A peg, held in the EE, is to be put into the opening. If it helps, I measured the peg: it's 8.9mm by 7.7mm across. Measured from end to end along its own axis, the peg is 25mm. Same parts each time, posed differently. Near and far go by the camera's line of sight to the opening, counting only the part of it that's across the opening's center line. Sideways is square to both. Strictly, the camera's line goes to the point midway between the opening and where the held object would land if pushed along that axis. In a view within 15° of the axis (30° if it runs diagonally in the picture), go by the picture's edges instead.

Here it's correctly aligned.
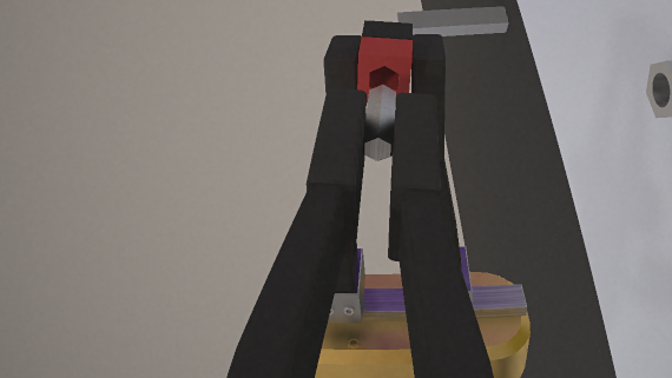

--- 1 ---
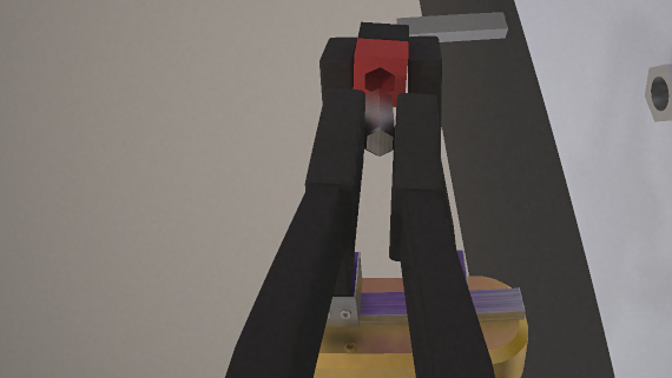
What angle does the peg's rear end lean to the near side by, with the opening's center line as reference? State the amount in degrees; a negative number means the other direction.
+8

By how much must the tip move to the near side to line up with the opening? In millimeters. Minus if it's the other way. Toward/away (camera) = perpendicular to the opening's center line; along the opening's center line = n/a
+2.0
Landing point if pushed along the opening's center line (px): [379, 87]
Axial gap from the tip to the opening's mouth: 7.5 mm

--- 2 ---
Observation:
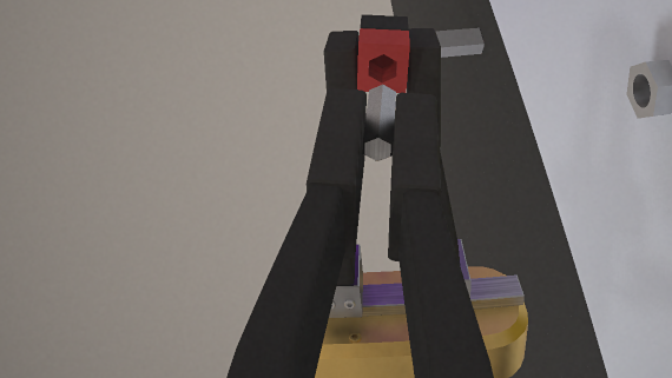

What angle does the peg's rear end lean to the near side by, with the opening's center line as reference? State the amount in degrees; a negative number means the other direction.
-3

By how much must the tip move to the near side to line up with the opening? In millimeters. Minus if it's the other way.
-0.1

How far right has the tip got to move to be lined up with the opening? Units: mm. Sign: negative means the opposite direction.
+0.1
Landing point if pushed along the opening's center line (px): [382, 68]
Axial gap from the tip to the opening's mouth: 17.1 mm

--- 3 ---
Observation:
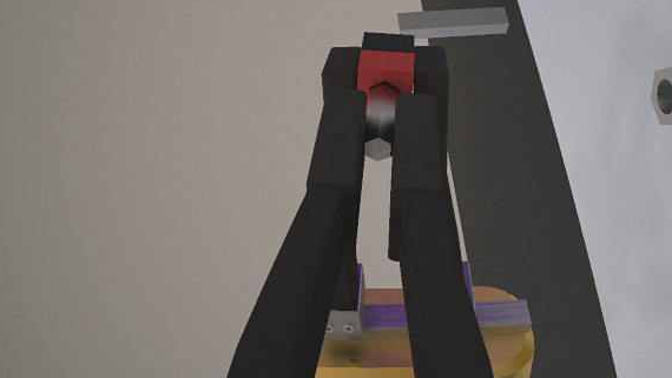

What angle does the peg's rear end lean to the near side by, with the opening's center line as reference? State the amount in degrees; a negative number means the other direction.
0

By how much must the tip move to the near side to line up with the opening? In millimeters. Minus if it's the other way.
+0.1

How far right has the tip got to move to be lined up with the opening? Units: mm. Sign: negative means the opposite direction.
+0.5
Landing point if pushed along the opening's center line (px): [382, 96]
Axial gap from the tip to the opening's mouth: 0.2 mm

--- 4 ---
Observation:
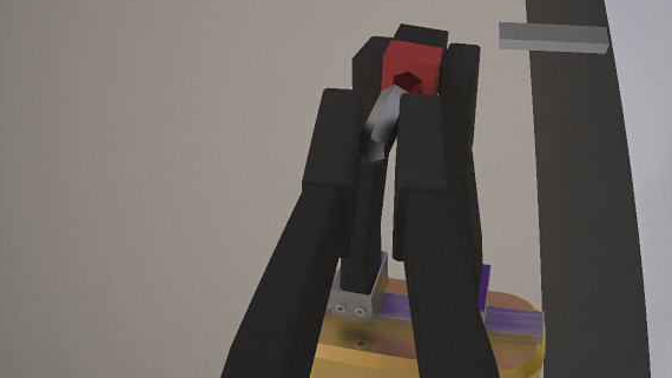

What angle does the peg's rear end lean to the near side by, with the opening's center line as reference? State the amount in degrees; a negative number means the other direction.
-2

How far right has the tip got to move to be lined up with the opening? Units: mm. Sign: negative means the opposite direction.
+1.8
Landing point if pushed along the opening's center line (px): [401, 85]
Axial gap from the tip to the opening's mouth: 6.3 mm

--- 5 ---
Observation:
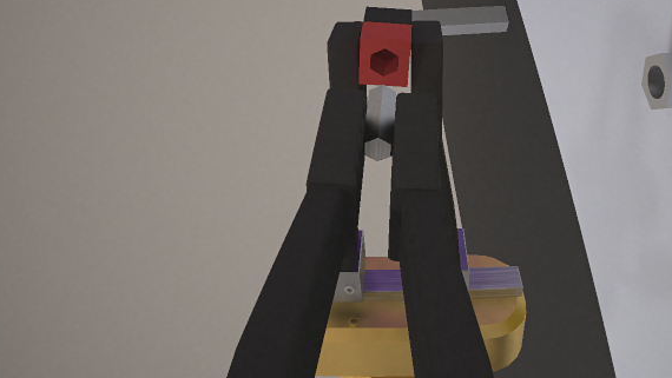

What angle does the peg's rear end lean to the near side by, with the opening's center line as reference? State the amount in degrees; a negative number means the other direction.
0

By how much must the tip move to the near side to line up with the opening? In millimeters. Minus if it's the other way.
+0.1

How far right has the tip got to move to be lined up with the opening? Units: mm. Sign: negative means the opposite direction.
-0.4
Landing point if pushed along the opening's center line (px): [385, 63]
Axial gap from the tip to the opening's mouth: 19.3 mm

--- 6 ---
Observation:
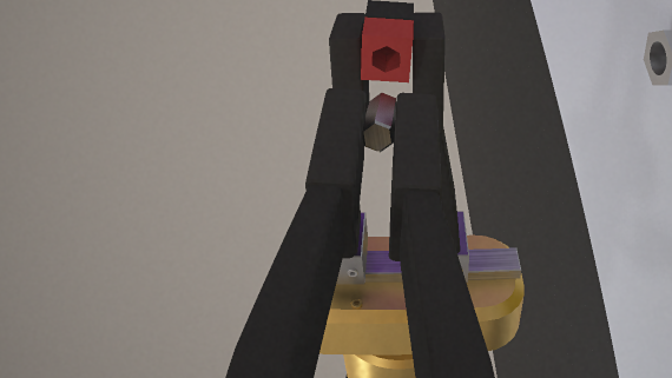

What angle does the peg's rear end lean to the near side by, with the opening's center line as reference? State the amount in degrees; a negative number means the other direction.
+20

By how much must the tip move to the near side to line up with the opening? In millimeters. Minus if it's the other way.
+2.4

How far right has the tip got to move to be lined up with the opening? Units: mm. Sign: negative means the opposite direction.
-0.6
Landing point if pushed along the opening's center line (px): [387, 65]
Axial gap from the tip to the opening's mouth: 20.7 mm

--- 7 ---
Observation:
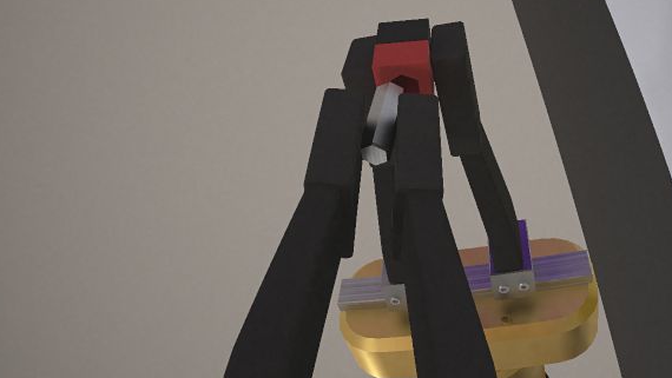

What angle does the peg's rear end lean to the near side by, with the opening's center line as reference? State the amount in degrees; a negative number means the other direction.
-1

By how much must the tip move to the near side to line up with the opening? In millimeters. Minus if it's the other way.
-0.8

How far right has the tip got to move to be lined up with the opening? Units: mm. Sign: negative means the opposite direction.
+3.5
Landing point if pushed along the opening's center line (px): [391, 85]
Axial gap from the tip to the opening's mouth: 3.2 mm
